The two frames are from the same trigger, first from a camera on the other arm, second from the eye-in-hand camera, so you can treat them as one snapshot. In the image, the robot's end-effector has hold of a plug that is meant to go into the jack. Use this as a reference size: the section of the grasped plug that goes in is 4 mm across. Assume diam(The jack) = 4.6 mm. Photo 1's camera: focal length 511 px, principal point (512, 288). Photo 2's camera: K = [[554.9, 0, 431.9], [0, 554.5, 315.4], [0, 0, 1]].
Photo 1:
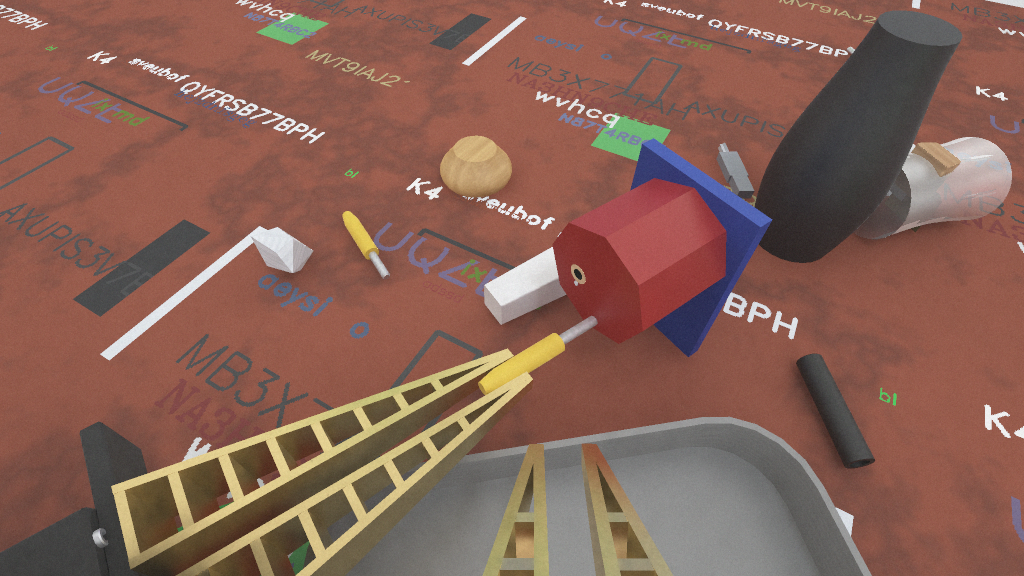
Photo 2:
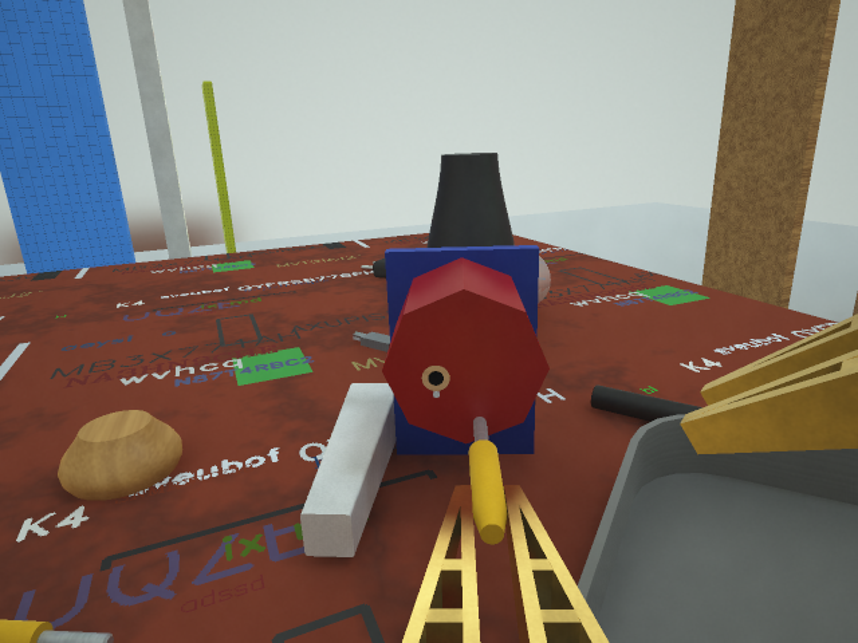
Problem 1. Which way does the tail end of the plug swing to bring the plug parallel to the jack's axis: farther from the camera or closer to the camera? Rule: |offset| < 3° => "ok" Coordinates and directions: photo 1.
ok
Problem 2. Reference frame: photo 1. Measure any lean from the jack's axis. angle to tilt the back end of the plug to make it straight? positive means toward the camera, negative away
-1.9°
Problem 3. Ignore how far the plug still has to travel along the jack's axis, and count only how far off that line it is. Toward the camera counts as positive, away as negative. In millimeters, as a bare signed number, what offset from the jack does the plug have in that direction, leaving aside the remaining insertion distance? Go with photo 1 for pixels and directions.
-7
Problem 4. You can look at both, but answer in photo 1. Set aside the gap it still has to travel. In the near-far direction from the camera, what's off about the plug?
It's too far from the camera.
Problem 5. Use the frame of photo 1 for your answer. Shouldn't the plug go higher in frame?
Yes
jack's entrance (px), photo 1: (578, 274)
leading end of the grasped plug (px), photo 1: (594, 319)
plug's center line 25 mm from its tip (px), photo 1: (543, 351)
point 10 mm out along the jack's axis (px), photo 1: (557, 286)
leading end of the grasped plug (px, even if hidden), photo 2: (479, 421)
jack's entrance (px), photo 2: (435, 378)
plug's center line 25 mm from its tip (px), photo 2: (484, 466)
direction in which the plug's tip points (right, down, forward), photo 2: [0.03, -0.27, 0.96]
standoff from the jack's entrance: 0 mm
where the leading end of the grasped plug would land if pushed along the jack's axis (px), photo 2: (479, 421)
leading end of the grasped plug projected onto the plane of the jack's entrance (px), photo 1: (595, 319)
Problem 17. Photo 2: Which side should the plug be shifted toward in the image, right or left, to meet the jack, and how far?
Left, 13 mm
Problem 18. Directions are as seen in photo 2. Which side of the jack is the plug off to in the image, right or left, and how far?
Right, 13 mm
